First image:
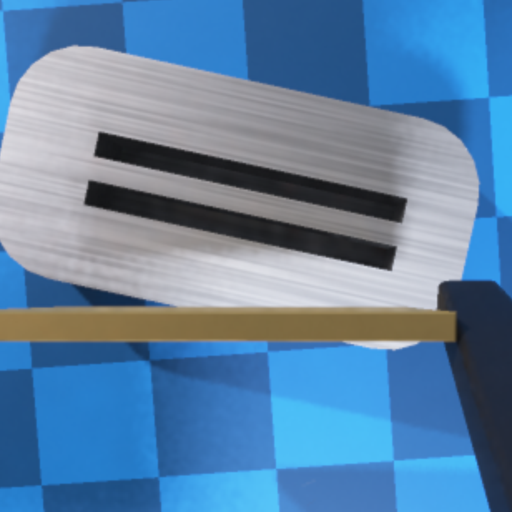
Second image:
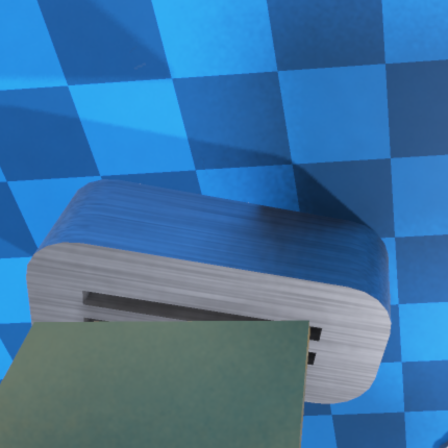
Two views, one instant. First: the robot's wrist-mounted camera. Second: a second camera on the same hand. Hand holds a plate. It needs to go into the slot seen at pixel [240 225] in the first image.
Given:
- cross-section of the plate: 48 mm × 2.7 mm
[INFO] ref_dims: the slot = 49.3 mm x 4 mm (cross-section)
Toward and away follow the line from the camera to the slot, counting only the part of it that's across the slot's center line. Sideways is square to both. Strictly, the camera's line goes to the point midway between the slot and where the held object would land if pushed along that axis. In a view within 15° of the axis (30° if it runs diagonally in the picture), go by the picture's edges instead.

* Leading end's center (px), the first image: (234, 316)
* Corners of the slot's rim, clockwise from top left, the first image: (88, 179), (397, 246), (391, 271), (83, 204)
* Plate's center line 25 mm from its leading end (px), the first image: (217, 320)
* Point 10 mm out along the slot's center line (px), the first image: (236, 223)
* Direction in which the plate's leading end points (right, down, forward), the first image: [0.01, -0.01, 1.00]
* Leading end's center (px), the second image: (173, 325)
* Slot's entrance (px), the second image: (204, 316)
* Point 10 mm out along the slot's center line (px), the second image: (193, 352)
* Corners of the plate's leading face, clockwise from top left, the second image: (34, 321), (309, 319), (310, 330), (39, 331)
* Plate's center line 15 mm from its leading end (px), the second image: (151, 396)
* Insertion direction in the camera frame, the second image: [0.01, -0.58, 0.82]
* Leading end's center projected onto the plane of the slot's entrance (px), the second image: (193, 267)
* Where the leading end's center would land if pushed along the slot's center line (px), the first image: (241, 311)

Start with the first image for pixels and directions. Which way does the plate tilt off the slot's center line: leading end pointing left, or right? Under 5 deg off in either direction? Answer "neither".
neither

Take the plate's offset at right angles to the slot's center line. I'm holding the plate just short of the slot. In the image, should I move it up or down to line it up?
up

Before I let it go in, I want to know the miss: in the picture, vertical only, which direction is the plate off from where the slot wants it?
Down

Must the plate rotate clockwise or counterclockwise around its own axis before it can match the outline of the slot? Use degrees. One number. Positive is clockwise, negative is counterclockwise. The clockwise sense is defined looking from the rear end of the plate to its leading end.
12.2

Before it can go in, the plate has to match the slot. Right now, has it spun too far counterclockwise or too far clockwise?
counterclockwise

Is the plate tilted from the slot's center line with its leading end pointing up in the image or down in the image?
Down
